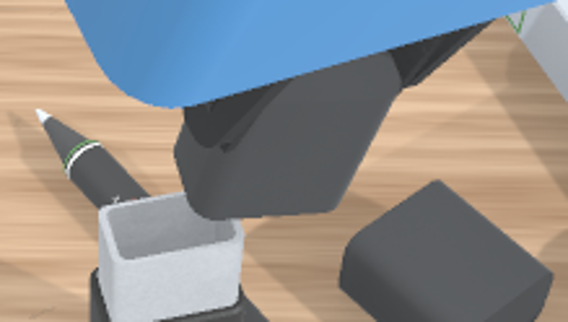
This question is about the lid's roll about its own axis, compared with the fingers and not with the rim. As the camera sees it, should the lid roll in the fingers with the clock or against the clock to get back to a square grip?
against the clock
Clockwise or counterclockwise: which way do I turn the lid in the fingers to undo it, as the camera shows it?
counterclockwise
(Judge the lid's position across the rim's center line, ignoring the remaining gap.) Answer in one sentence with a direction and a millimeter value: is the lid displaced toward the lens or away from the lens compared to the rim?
It is displaced 9.6 mm away from the lens.
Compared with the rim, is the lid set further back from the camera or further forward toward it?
Further back
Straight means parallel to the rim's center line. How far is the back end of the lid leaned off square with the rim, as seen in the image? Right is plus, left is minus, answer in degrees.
11.7°
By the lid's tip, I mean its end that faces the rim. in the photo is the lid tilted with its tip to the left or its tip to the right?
left
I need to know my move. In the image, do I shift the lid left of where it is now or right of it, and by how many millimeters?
Left of it, 13.4 mm
